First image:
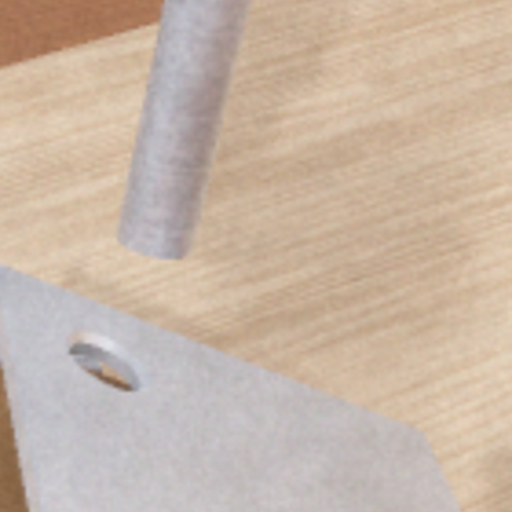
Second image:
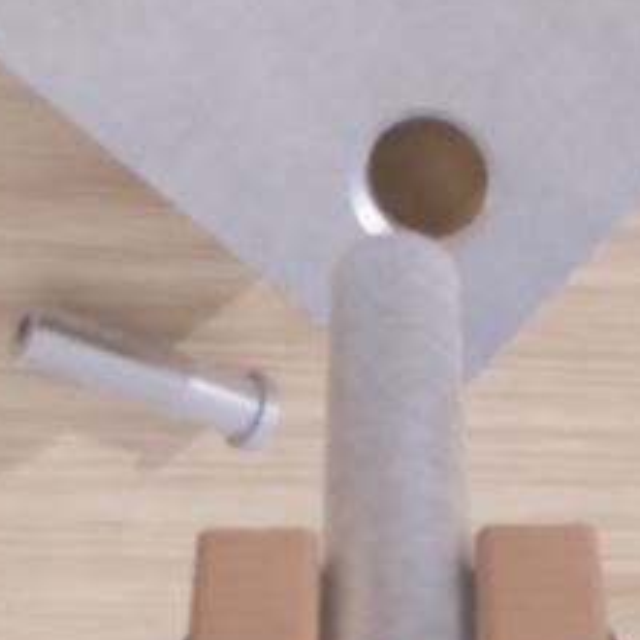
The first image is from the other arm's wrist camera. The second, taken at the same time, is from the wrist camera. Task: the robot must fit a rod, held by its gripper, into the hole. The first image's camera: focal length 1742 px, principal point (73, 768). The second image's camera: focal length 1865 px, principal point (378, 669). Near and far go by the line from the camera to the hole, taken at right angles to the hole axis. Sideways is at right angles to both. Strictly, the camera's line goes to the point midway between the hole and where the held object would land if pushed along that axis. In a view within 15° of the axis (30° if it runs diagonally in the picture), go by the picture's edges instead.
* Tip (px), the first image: (154, 242)
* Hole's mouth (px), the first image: (108, 361)
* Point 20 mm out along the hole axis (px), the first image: (175, 243)
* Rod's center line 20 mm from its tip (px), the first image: (186, 97)
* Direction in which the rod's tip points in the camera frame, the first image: [-0.18, 0.77, 0.61]
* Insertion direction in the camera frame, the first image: [-0.45, 0.68, 0.58]
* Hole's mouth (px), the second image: (424, 183)
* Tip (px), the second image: (393, 286)
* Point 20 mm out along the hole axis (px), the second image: (390, 260)
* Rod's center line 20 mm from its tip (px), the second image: (395, 435)
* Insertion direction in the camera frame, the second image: [0.16, -0.54, 0.83]
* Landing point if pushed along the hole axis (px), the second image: (422, 215)
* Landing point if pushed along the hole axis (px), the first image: (95, 348)
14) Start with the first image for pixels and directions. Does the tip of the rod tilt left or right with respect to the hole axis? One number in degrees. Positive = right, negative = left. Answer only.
+16
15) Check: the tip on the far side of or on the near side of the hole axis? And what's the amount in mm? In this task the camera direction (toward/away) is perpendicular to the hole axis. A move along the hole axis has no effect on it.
1.5 mm to the far side
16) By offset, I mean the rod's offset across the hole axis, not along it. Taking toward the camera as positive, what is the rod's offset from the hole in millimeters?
-1.5 mm
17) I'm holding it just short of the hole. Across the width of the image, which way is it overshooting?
To the left.
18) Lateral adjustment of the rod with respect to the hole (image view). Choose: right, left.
Right
